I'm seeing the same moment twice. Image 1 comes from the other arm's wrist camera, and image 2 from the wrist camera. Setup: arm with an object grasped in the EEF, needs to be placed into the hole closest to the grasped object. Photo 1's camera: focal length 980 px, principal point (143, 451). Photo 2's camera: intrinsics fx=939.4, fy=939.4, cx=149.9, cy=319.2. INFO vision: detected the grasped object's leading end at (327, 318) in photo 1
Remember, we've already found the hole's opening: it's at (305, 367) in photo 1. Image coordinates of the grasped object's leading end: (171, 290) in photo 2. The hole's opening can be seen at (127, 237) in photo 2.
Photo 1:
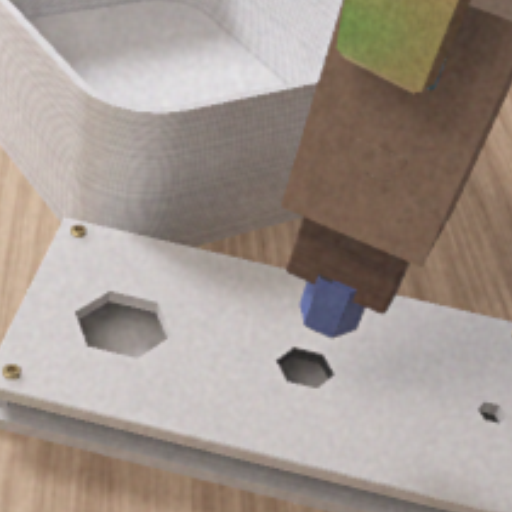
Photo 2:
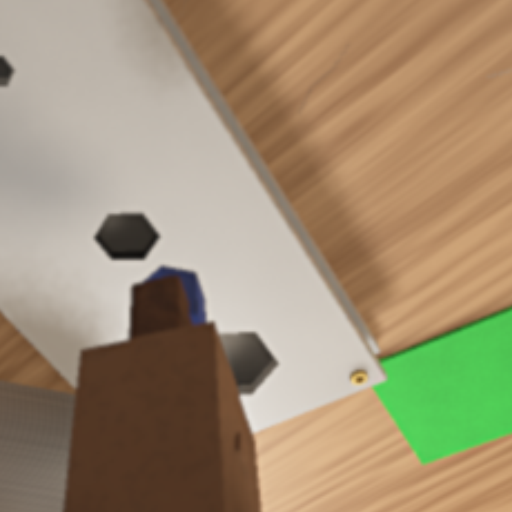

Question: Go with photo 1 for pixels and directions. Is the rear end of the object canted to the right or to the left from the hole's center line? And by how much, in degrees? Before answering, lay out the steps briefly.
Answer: Tip at (327, 318)
50 mm back along its center line: (407, 107)
If it were straight, that would be at (396, 106)
The difference has a component of 10.7 px to the right
At about 5.72 px/mm, that's 10.7 / 5.72 = 1.9 mm
Its rear end leans asin(1.9 / 50) = 2° that way, so its tip points to the left
=> 2° right
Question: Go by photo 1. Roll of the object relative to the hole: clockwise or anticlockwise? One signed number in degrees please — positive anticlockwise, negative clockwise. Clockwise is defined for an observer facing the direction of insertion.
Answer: -15
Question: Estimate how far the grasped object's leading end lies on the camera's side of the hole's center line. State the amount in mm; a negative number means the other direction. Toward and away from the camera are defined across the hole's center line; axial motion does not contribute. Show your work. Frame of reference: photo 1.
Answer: Photo 1: tip at (327, 318), hole at (305, 367)
Photo 2: tip at (171, 290), hole at (127, 237)
Let g be the gap along the axis, d the offset away from photo 1's camera, and s the offset to the right in photo 1
s ≈ 1.3 mm
In photo 1 it looks 11.4 mm out along the axis: 0.74 g + 0.67 d = 11.4
In photo 2 it looks 8.6 mm across the axis (right is positive): -0.88 d - 0.47 s = 8.6
Solving: g = 24.9 mm, d = -10.5 mm
=> 10.5
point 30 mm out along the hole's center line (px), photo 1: (336, 269)
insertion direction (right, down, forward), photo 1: [-0.11, 0.65, 0.75]
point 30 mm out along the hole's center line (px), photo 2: (125, 332)
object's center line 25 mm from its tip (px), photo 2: (171, 382)
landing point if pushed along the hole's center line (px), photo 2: (168, 214)
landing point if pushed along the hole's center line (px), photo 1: (301, 397)
